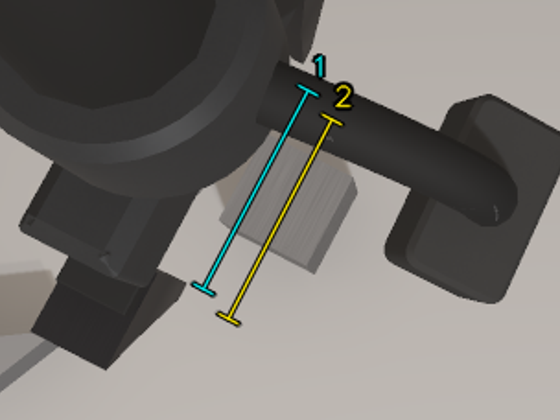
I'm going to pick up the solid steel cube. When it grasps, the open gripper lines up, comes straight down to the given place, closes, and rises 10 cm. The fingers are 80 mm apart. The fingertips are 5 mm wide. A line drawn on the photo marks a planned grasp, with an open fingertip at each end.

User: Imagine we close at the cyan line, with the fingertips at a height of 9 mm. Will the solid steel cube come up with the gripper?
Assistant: Yes
